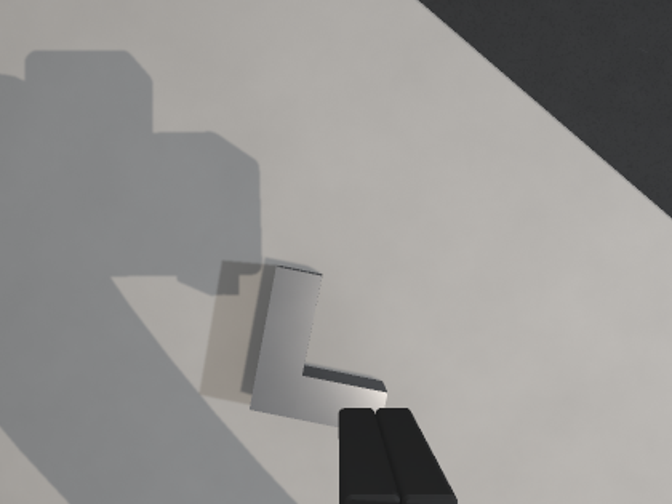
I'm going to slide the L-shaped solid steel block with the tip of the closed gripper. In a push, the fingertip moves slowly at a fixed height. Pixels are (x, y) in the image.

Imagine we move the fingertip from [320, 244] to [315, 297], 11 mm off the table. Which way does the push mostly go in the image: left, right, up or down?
down

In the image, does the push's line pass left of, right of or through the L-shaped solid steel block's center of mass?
Through it

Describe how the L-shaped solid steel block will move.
It slides along with almost no turn.
